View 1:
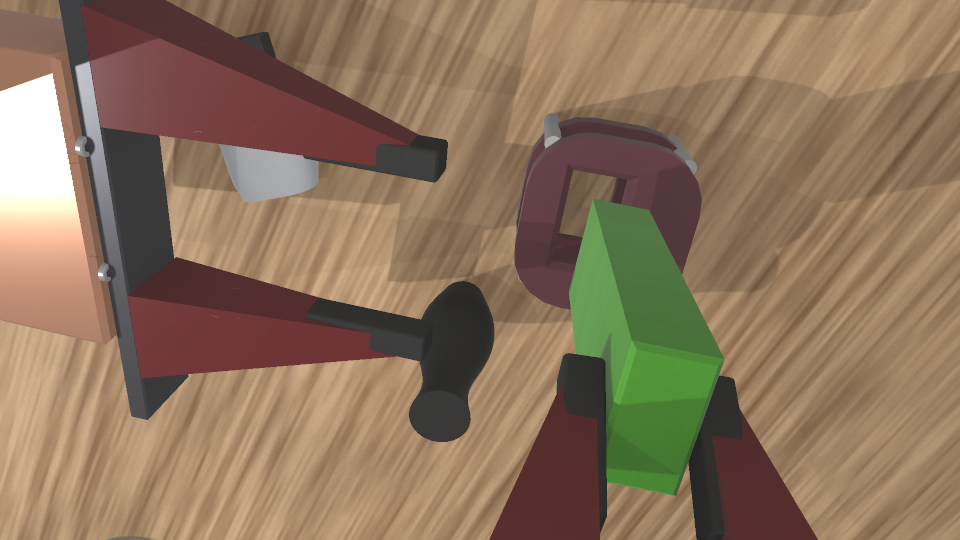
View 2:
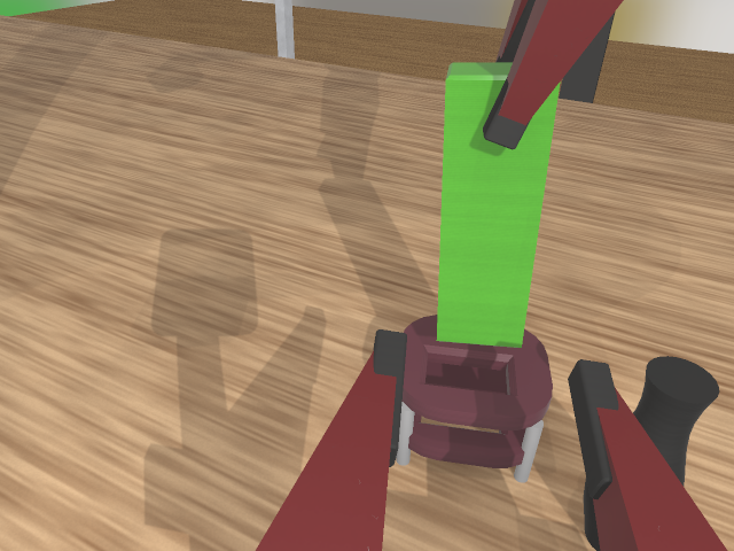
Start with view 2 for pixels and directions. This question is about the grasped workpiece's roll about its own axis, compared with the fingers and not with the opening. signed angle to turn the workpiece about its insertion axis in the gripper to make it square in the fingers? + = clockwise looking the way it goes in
-4°

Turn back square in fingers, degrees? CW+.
-4°

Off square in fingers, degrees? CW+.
+4°

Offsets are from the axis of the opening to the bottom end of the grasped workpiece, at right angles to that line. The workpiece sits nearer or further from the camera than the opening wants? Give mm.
Further, 4.5 mm.

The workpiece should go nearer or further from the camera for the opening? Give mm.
Nearer, 4.5 mm.

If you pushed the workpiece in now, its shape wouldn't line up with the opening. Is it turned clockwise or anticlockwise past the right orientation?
It's turned clockwise past it.

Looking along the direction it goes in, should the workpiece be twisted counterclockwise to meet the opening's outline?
Yes.

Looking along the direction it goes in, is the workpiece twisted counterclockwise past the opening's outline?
No.

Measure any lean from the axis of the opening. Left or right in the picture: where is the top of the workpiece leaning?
Left

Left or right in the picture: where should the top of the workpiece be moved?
Right

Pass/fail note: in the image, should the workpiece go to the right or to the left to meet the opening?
To the left

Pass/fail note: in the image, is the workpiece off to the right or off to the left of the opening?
Off to the right
